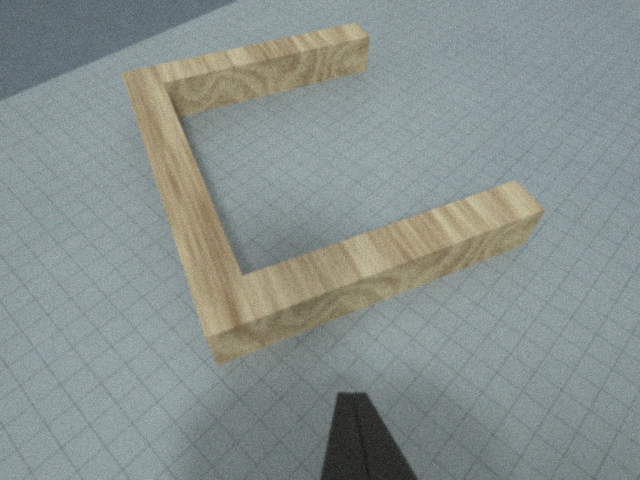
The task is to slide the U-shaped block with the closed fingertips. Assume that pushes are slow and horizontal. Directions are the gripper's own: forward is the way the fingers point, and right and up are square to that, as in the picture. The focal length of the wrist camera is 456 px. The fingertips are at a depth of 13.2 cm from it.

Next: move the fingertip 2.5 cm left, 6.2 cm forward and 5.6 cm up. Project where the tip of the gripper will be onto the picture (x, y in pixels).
(279, 196)

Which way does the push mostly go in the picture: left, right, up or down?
up

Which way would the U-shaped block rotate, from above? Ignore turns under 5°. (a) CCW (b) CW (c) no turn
c

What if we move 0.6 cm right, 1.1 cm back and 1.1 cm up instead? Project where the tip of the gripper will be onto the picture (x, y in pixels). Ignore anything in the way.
(379, 390)

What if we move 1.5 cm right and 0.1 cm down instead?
(403, 408)

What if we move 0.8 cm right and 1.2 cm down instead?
(377, 444)

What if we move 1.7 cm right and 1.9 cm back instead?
(426, 445)
